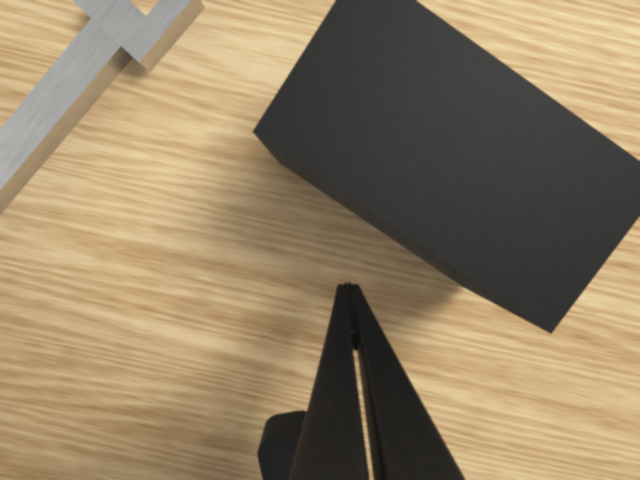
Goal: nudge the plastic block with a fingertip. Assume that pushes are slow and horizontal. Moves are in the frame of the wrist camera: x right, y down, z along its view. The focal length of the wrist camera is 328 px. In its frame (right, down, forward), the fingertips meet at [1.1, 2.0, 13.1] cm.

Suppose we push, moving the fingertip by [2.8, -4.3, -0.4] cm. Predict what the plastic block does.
It slides along with almost no turn.
